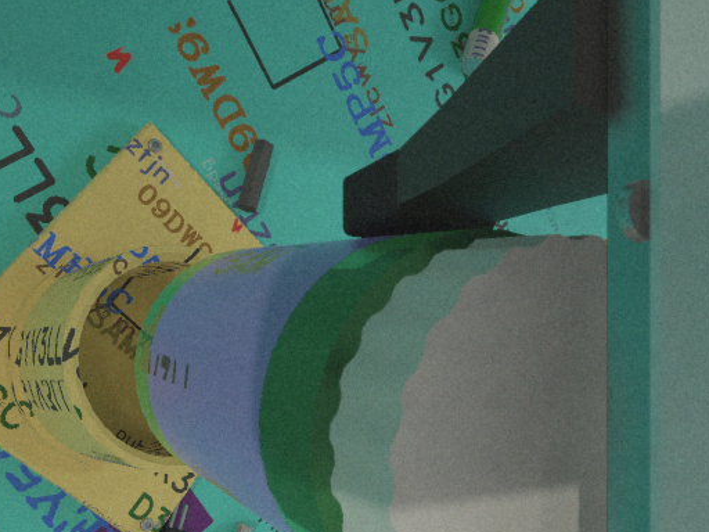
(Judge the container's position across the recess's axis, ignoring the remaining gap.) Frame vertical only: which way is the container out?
Toward the bottom
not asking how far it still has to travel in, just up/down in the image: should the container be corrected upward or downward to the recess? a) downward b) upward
b
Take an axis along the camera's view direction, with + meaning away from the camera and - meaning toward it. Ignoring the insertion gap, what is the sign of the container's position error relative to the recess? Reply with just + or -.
-
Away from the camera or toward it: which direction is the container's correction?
Away from the camera.
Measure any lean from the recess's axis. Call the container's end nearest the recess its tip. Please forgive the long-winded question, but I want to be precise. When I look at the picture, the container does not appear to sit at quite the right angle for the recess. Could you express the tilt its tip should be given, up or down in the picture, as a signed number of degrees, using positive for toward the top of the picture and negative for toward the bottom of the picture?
-6.2°
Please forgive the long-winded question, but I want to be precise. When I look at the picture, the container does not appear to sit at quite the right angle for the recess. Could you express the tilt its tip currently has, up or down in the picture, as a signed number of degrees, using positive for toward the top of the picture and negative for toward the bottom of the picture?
+6.2°
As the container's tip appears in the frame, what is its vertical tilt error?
Tip tilted up
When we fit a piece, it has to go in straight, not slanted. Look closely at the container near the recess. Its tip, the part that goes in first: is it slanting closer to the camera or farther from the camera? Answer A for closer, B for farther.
B
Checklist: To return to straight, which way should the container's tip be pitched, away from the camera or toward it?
The tip should be pitched 9.2° toward the camera.
